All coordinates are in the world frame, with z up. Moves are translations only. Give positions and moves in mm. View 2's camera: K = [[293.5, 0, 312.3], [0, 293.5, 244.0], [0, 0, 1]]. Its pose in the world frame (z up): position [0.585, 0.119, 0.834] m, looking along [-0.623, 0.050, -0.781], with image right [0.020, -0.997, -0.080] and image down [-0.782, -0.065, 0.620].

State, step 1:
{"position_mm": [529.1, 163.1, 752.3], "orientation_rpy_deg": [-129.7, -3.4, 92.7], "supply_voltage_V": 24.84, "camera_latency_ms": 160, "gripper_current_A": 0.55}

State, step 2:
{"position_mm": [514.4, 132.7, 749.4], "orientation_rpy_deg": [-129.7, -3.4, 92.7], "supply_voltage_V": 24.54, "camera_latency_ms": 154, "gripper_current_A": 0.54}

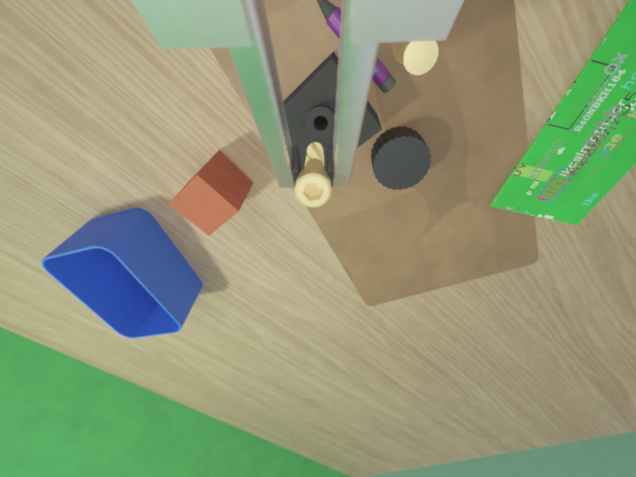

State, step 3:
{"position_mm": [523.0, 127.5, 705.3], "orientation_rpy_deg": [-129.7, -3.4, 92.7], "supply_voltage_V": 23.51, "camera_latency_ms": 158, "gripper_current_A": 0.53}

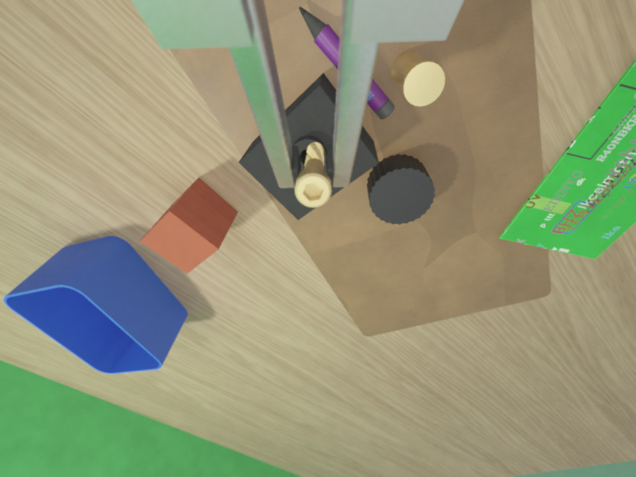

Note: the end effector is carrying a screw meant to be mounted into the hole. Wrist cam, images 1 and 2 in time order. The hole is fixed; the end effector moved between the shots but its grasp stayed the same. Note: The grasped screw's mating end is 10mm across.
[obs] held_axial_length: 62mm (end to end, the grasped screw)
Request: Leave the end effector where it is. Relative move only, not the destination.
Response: [0.0, 0.0, 0.0]

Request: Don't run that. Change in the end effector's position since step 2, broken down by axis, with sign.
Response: [8.6, -5.2, -44.1]
